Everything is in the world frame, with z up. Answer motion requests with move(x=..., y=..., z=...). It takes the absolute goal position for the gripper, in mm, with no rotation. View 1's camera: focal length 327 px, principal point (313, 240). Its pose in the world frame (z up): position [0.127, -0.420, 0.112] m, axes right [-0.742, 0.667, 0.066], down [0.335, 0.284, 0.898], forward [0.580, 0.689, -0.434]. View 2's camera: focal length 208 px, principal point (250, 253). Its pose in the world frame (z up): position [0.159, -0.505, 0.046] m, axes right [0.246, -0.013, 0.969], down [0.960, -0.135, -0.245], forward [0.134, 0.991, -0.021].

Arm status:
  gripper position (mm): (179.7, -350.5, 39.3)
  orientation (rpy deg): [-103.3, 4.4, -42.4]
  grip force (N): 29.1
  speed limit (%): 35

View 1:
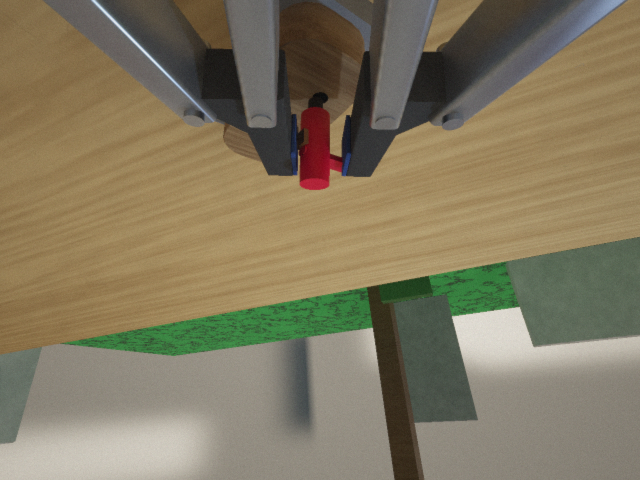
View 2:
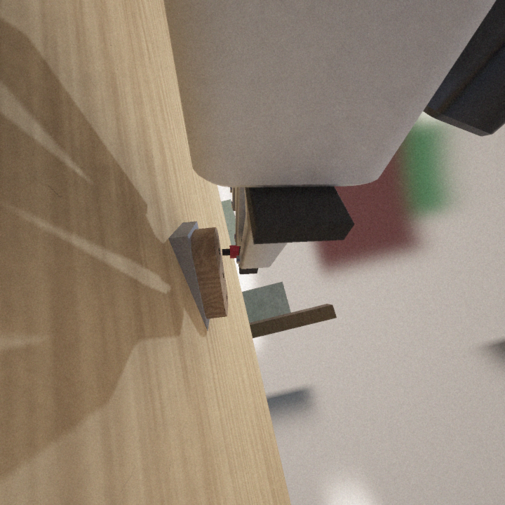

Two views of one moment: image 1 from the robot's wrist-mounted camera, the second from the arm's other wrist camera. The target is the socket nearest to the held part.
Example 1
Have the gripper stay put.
move(x=179.7, y=-350.5, z=39.3)
